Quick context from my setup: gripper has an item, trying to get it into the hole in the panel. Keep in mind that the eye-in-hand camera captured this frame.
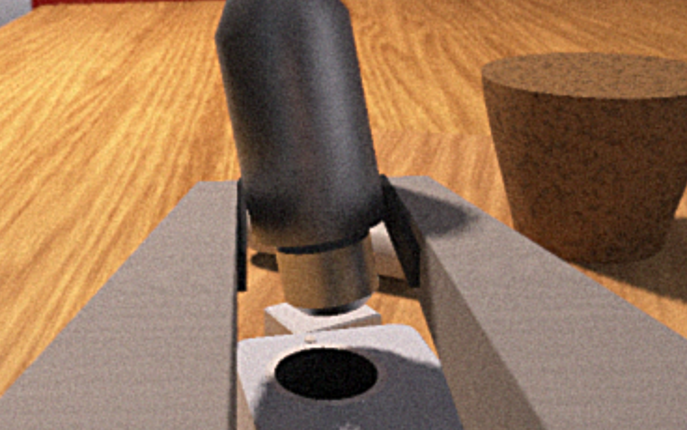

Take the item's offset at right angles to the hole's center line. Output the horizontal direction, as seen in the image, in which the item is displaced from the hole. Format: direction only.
right
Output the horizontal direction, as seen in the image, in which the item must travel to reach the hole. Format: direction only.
left
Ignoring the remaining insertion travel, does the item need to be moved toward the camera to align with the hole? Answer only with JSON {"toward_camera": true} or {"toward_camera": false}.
{"toward_camera": true}
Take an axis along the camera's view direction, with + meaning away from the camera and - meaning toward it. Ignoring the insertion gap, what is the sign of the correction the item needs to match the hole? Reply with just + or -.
-
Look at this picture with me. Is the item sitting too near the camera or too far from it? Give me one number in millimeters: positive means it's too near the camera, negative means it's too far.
-8 mm
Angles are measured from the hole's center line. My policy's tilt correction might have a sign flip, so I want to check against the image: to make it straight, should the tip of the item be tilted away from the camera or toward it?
The tip should be tilted away from the camera.
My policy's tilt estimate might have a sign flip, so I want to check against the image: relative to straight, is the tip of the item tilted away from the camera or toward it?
The tip is tilted toward the camera.
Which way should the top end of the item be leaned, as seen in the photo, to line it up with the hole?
Right
